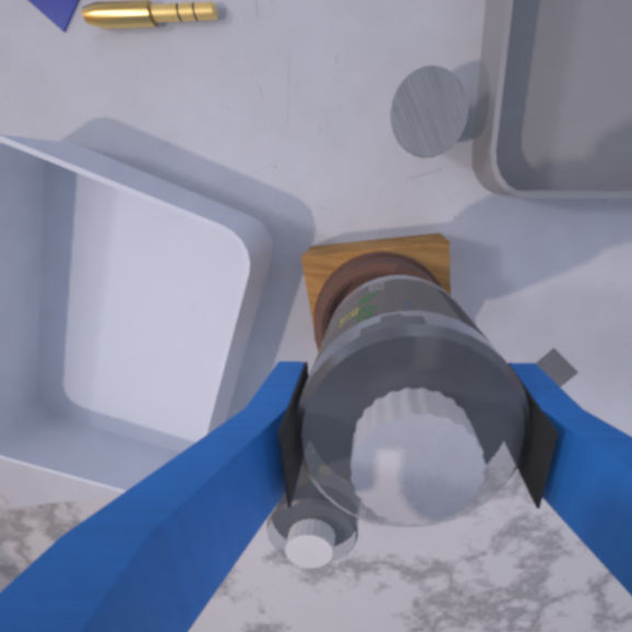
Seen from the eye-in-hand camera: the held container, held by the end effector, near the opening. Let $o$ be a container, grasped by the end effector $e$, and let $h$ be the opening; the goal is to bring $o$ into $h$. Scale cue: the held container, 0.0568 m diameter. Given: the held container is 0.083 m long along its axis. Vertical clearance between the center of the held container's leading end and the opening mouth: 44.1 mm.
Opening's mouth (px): (382, 332)
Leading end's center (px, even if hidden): (397, 346)
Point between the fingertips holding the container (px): (405, 394)
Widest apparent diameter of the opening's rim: 113 px
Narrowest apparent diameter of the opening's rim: 106 px
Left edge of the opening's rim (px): (326, 337)
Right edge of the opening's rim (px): (438, 327)
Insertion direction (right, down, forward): [0.00, -0.44, 0.90]
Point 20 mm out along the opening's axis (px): (382, 347)
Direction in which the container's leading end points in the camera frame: [0.00, -0.39, 0.92]
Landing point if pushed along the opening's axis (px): (393, 312)
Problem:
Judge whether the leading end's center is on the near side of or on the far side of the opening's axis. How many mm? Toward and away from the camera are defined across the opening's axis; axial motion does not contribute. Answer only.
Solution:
9.9 mm to the near side
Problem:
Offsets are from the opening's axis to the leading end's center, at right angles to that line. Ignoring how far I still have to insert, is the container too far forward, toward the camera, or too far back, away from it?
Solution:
It's too far forward.
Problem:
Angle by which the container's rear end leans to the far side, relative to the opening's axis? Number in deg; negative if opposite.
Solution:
-3.4
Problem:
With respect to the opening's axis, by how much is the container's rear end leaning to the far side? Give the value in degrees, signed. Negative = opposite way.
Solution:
-3.4
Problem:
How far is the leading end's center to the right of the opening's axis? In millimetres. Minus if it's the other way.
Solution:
+6.5
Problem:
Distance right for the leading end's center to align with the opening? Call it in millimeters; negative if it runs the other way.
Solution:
-6.5
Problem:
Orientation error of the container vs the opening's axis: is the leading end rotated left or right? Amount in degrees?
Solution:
0.3° left
